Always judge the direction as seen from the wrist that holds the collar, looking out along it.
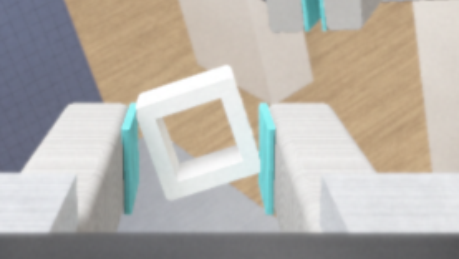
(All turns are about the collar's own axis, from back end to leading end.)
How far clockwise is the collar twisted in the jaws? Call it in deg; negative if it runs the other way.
-19
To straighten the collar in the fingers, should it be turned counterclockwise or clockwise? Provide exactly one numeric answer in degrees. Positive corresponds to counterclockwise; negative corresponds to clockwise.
-19
